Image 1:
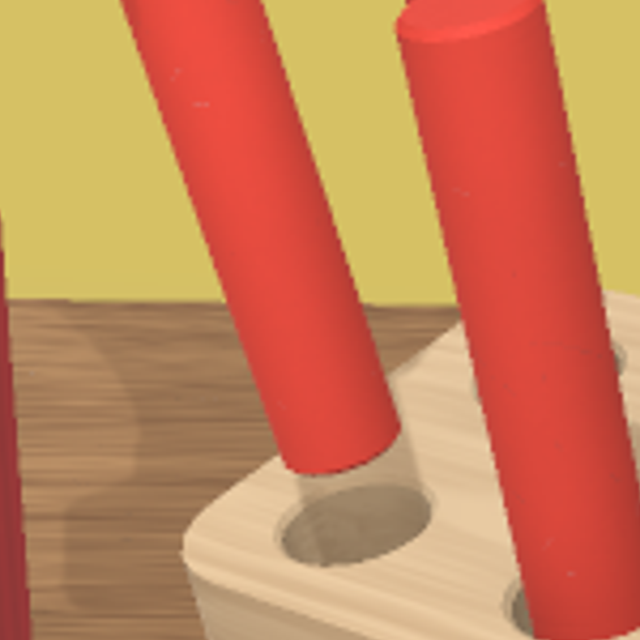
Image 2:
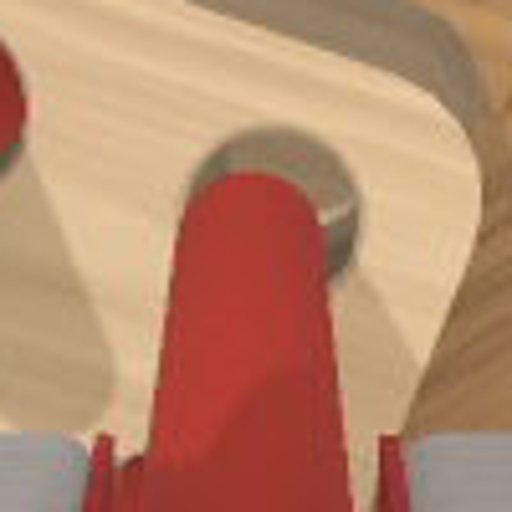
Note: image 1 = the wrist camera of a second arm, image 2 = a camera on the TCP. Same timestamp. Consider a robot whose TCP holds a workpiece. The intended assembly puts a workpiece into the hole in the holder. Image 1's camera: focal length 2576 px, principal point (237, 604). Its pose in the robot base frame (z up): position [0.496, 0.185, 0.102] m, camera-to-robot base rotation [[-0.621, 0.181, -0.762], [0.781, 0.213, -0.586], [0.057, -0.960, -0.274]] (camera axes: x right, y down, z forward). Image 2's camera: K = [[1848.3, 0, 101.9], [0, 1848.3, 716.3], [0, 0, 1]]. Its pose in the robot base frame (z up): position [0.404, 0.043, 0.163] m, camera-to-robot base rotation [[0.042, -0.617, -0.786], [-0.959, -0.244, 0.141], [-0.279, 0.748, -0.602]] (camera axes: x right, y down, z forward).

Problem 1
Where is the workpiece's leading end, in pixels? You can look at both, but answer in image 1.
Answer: (344, 449)
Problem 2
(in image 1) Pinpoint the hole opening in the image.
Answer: (354, 519)
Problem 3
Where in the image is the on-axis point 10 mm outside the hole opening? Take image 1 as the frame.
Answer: (328, 420)
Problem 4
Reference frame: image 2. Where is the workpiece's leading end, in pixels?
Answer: (248, 243)
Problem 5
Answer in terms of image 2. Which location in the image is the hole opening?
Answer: (269, 222)
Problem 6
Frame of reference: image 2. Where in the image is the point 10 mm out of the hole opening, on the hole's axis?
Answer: (255, 253)
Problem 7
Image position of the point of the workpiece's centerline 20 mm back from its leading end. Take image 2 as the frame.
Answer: (247, 331)
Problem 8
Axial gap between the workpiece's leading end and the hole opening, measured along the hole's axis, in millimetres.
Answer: 7 mm
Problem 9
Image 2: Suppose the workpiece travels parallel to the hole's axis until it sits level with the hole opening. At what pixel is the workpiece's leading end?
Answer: (259, 222)
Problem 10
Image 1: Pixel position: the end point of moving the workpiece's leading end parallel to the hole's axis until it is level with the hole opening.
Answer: (362, 519)
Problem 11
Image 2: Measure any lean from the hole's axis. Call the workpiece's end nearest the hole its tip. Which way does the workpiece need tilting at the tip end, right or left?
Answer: Right
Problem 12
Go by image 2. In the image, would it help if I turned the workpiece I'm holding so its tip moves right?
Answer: Yes
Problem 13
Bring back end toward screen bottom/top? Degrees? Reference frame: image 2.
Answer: Toward screen top, 3°
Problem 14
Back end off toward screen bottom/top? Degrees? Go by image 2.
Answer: Toward screen bottom, 3°
